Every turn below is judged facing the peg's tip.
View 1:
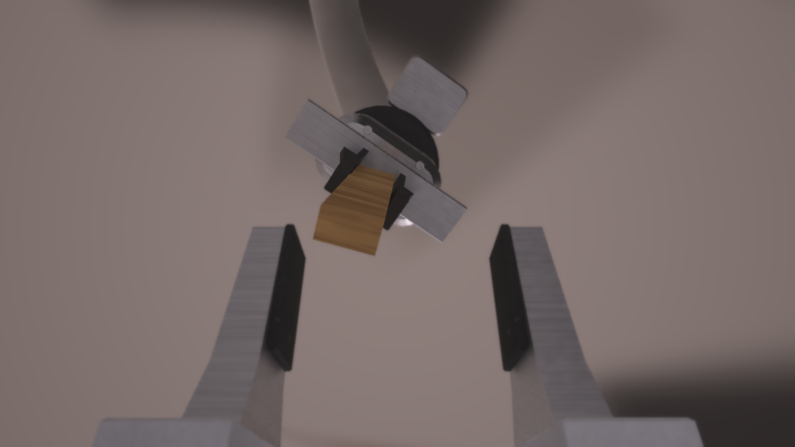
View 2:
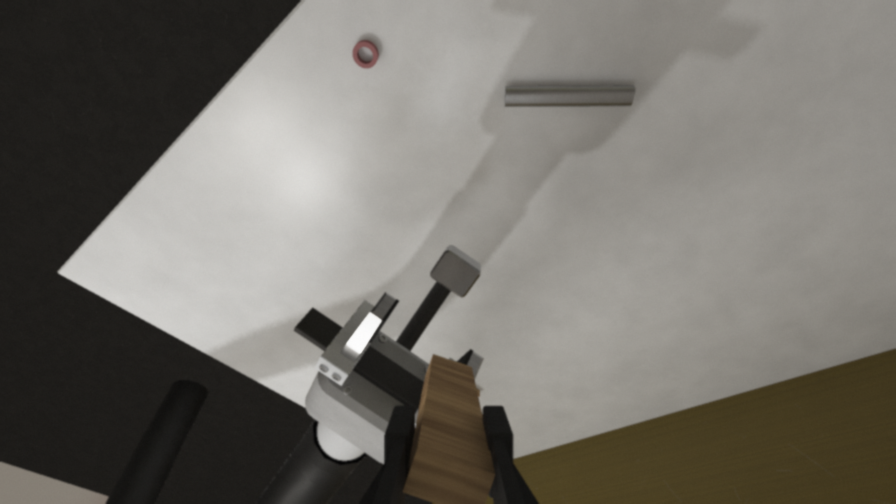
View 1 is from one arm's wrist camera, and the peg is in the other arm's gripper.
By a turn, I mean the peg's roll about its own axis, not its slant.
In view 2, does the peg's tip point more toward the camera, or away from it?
away

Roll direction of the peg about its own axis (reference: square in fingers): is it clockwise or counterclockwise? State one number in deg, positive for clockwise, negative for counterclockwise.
-18.9

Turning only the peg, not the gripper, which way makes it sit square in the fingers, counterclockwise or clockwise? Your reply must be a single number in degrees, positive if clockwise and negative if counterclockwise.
18.9
